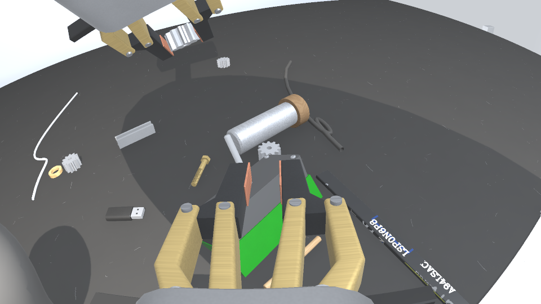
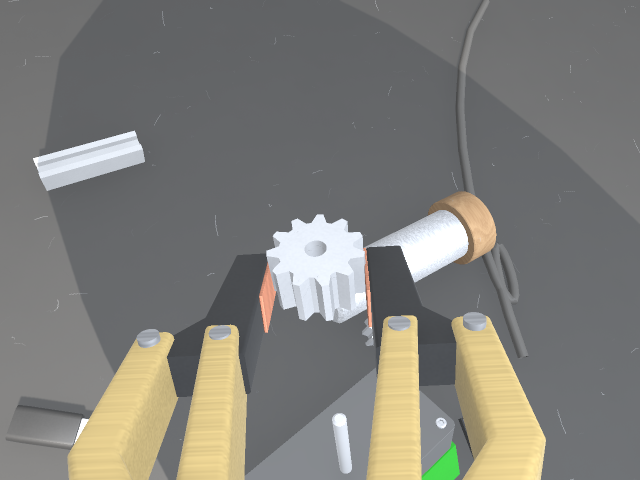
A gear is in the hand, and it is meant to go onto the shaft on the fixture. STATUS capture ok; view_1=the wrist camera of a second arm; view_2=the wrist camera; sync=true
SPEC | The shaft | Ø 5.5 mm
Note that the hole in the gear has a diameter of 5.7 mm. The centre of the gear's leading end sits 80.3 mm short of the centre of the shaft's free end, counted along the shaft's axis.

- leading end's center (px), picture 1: (185, 44)
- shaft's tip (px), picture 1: (226, 135)
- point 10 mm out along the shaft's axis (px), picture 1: (221, 124)
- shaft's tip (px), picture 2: (339, 418)
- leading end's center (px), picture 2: (320, 283)
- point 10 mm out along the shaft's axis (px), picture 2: (337, 405)
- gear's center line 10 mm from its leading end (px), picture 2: (317, 259)
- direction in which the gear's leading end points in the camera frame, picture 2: [0.08, 0.69, 0.72]
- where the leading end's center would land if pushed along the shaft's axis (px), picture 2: (339, 418)
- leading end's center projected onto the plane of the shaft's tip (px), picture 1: (226, 135)
